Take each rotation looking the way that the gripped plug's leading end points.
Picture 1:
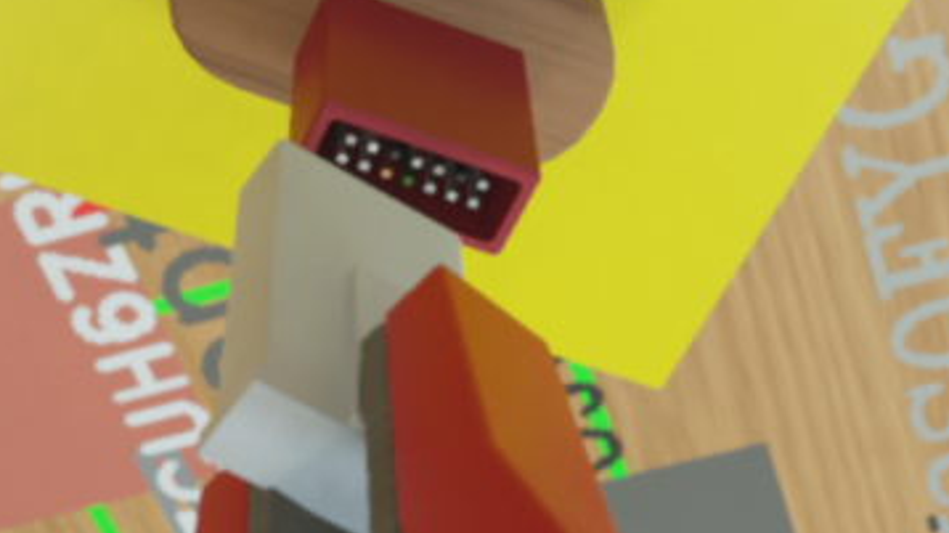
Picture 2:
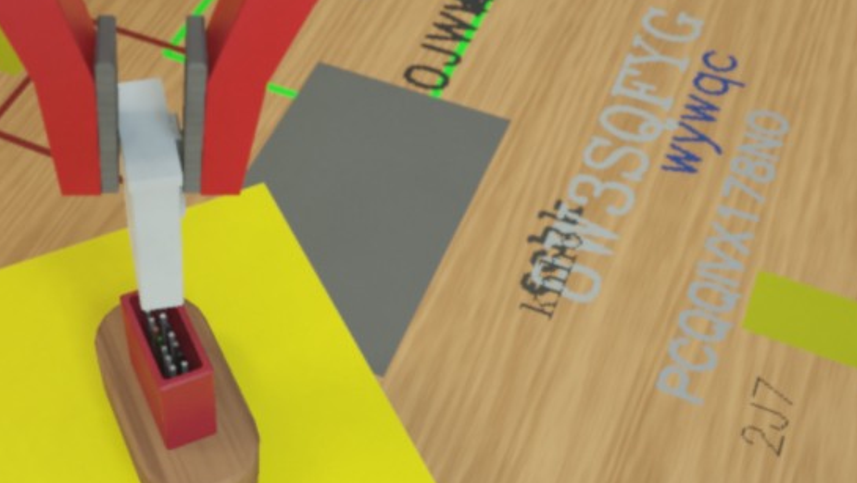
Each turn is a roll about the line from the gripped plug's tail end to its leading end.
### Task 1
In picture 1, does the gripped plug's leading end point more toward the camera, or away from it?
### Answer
away
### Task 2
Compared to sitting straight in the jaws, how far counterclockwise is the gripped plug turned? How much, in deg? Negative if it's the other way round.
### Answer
8
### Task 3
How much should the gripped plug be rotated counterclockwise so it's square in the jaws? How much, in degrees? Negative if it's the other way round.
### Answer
-8
